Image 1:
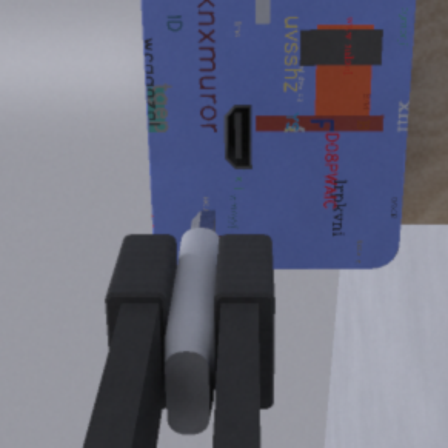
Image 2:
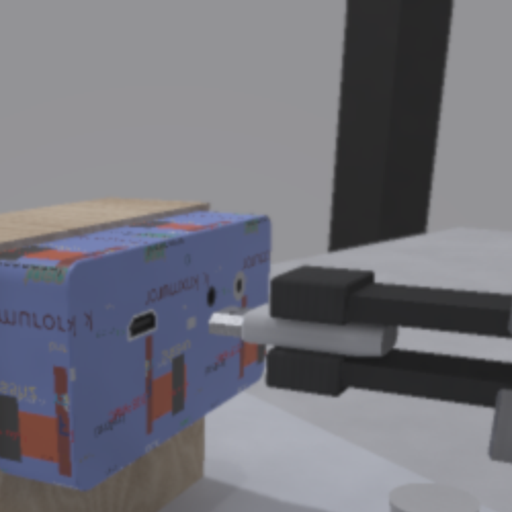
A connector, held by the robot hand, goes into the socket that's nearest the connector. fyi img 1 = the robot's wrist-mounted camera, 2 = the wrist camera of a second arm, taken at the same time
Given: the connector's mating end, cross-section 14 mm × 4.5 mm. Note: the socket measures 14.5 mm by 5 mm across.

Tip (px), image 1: (204, 241)
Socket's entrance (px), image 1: (238, 137)
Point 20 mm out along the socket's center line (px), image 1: (236, 176)
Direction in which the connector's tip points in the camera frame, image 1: [0.00, -0.32, 0.95]
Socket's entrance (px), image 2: (142, 323)
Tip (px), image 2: (220, 318)
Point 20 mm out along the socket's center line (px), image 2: (209, 331)
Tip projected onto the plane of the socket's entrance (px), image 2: (123, 307)
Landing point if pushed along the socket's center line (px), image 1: (211, 178)

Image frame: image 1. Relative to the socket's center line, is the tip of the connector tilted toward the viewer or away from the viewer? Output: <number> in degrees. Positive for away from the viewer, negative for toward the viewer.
0.0

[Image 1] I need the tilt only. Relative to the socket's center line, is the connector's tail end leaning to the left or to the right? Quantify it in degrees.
0.0°

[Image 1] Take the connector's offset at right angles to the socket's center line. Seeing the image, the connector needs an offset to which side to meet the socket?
The right

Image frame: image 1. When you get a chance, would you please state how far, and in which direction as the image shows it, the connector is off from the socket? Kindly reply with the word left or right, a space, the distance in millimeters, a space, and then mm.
left 5.5 mm

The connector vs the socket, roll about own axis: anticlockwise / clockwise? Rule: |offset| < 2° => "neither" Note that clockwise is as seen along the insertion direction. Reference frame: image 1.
neither

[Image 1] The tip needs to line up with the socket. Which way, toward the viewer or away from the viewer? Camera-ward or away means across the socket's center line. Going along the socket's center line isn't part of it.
Toward

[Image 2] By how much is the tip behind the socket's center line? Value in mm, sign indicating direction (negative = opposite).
-11.5
